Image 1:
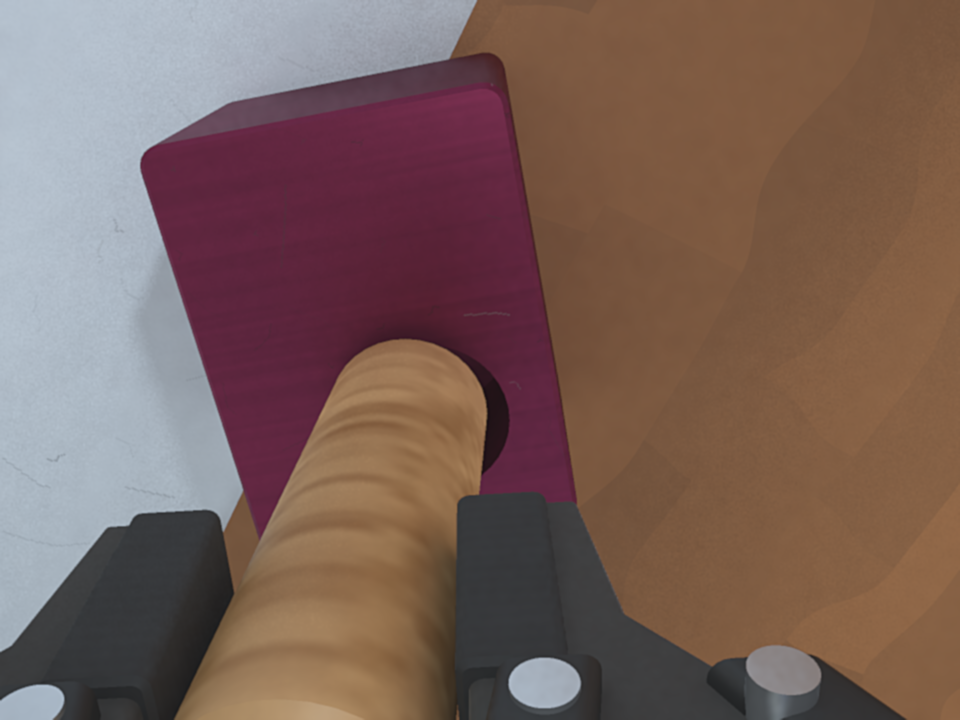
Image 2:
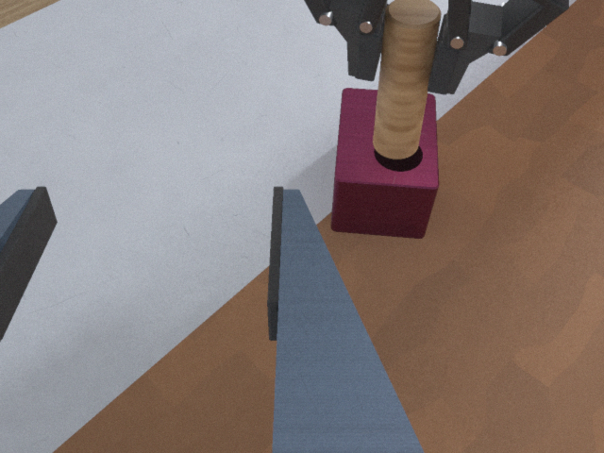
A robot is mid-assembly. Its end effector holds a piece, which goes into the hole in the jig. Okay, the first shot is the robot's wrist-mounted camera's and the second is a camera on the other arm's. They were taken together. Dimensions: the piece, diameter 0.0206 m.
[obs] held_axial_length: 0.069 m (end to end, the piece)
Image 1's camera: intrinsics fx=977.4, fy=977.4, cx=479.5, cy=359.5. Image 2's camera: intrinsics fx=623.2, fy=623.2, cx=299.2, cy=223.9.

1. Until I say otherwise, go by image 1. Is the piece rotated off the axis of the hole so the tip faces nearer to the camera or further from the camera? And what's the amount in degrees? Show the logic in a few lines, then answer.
If it were straight, the piece would be seen about 26° from end-on
It's seen about 25° from end-on
Its tail end leans 26 - 25 = 1° nearer to the camera, so its tip points further from the camera
Answer: further, 1 deg
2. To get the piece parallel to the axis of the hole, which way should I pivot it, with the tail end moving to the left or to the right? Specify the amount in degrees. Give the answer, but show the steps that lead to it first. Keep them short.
Tip at (409, 409)
50 mm back along its center line: (342, 650)
If it were straight, that would be at (363, 660)
The difference has a component of 22.4 px to the left
At about 11.74 px/mm, that's 22.4 / 11.74 = 1.9 mm
Its tail end leans asin(1.9 / 50) = 2° that way, so its tip points to the right
Answer: right, 2 deg
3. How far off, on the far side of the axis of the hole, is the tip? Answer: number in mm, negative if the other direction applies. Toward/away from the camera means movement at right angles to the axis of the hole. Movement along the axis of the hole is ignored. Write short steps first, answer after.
Image 1: tip at (409, 409), hole at (427, 420)
Image 2: tip at (395, 144), hole at (398, 153)
Let g be the gap along the axis, d the offset away from image 1's camera, and s the offset to the right in image 1
s ≈ -2.7 mm
In image 1 it looks -1.2 mm out along the axis: 0.45 g + 0.9 d + 0.02 s = -1.2
In image 2 it looks 3.6 mm out along the axis: 0.69 g - 0.71 d - 0.16 s = 3.6
Solving: g = 2.2 mm, d = -2.4 mm
Answer: -2.4
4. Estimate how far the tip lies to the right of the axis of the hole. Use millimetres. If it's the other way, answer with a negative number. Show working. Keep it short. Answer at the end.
Tip at (409, 409), hole at (427, 420)
Gap along the axis ≈ 2.2 mm
Pushed straight in, it lands at (410, 401)
Its miss has a component of 19.7 px to the left
Scale that way ≈ 7.39 px/mm
Offset = 19.7 / 7.39 = 2.7 mm
Answer: -2.7
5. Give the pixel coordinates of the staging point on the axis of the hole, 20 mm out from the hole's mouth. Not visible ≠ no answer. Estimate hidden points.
(417, 496)
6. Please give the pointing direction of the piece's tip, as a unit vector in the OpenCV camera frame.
[0.05, -0.37, 0.93]
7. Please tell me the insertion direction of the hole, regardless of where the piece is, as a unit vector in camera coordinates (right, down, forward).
[0.01, -0.38, 0.92]
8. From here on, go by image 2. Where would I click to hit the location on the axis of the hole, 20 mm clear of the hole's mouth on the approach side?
(404, 121)
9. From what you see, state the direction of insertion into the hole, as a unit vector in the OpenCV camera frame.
[0.00, 0.59, 0.81]
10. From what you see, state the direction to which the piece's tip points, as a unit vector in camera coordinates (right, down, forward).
[0.02, 0.62, 0.79]
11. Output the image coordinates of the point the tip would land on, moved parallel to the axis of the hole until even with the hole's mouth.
(394, 147)
